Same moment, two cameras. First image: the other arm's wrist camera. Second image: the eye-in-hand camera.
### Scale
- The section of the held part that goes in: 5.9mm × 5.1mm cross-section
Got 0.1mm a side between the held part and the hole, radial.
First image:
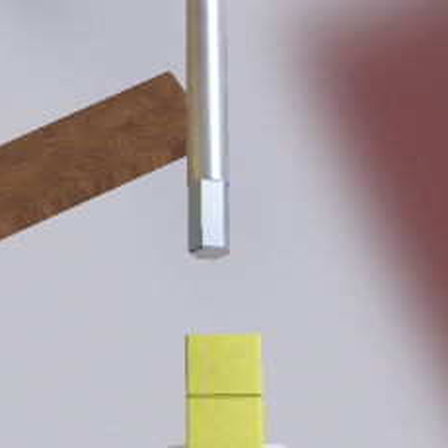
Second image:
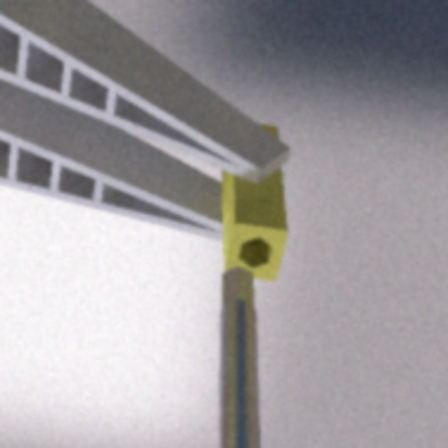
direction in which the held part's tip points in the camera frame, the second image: [0.02, -0.67, 0.74]
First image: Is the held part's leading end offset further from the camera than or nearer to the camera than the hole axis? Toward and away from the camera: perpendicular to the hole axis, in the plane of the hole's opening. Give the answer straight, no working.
nearer
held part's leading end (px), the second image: [238, 279]
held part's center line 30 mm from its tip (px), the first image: [206, 57]
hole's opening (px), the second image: [255, 253]
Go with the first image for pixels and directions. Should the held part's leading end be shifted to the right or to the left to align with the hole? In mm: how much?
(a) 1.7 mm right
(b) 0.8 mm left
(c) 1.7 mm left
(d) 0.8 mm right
a
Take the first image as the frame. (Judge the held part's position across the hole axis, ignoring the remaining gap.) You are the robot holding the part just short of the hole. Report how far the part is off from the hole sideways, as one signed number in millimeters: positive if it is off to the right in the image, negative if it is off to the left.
-1.7 mm
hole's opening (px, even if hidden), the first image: [223, 343]
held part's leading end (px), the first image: [209, 254]
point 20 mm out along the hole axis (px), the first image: [221, 208]
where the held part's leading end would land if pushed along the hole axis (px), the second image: [236, 240]
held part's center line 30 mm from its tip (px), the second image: [238, 394]
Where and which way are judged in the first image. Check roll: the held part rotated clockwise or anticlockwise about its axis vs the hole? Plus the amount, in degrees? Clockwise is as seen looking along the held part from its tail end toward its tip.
anticlockwise, 12.3°
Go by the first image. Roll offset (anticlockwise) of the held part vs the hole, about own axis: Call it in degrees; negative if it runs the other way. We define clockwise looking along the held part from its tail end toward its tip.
+12.3
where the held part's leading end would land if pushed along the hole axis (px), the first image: [210, 336]
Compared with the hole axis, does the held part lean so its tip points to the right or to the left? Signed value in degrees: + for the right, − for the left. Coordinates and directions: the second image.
+1.0
